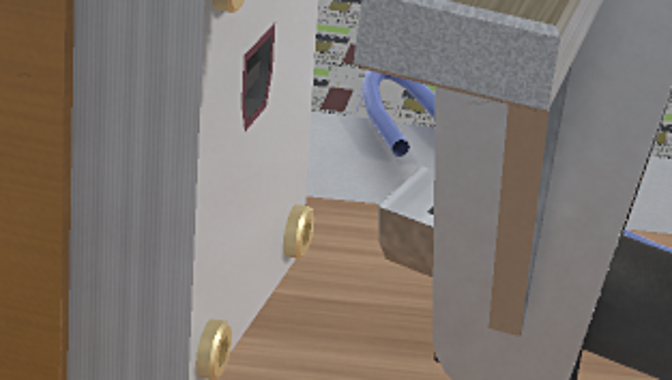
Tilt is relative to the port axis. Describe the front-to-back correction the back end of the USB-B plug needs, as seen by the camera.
Leaning away from the camera
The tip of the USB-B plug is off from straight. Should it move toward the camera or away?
toward
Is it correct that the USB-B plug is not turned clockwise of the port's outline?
Yes
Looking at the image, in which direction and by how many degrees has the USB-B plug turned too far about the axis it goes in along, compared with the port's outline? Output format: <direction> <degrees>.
counterclockwise 10
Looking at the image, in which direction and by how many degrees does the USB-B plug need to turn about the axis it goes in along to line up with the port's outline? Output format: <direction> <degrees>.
clockwise 10
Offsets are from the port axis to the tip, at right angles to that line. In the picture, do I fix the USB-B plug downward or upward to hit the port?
Fix it upward in the picture.
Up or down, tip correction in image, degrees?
Down 8°
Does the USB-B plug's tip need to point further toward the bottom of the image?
Yes
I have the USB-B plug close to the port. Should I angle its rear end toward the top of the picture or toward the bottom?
Top
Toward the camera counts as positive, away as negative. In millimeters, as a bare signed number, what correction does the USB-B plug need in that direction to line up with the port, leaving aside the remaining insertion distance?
-24.7
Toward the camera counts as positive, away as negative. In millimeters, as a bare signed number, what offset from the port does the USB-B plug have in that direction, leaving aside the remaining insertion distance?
24.7
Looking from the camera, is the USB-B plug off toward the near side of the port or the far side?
Near side
